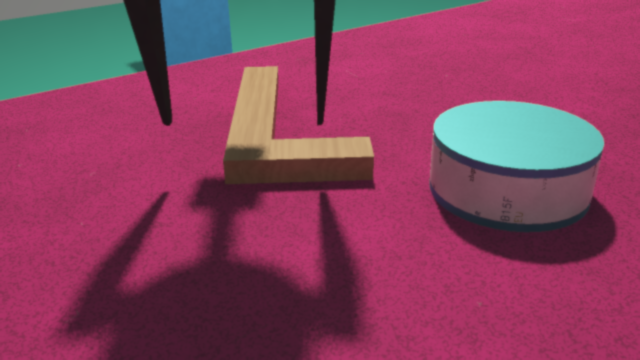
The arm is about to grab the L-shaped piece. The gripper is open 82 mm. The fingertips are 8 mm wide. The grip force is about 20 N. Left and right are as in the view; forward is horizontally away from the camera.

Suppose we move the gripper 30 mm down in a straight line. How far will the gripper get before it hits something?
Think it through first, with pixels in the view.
Path of the gripper's tip: (244, 123) to (247, 170)
Height above the table: 32 mm to 3 mm
After 18 mm, a finger hits the L-shaped piece at (318, 149).
Answer: About 18 mm
